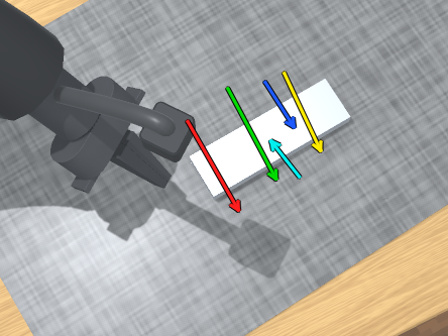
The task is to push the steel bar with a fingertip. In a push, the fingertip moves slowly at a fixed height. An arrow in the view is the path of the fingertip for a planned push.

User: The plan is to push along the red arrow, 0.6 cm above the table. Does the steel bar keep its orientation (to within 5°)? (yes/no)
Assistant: no
